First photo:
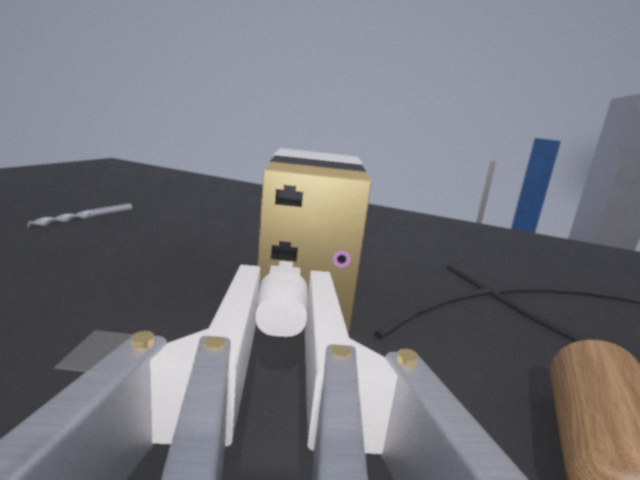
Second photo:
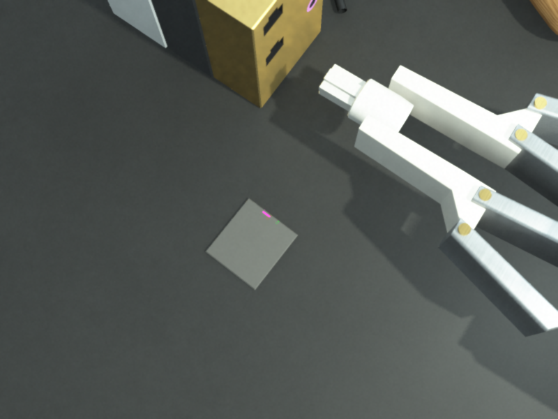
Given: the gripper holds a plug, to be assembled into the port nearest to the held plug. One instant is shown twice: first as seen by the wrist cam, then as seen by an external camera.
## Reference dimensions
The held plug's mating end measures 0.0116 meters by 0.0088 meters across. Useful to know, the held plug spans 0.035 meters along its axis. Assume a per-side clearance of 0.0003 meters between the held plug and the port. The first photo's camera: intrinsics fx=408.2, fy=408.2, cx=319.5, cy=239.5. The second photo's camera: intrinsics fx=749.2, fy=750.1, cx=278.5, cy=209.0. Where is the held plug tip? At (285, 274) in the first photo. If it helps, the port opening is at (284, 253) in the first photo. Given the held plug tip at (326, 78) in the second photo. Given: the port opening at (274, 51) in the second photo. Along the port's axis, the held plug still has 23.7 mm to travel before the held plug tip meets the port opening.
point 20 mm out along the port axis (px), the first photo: (280, 269)
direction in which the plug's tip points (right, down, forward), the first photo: [-0.05, -0.32, 0.95]
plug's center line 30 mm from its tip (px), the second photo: (391, 116)
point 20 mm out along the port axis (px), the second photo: (315, 78)
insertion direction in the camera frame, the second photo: [-0.81, -0.56, 0.16]
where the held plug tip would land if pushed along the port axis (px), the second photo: (278, 47)
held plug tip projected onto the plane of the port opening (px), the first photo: (289, 254)

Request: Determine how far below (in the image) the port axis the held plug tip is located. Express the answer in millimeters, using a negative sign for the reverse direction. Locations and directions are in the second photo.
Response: -2

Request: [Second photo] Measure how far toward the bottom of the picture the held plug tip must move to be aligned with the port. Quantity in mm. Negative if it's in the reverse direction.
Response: 2

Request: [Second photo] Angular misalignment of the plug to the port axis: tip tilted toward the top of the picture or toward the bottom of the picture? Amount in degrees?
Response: down, 3 degrees

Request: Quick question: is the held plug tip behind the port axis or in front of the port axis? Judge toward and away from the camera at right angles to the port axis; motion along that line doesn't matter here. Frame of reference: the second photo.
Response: behind

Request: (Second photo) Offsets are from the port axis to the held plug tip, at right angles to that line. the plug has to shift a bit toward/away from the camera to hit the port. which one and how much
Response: toward, 1 mm
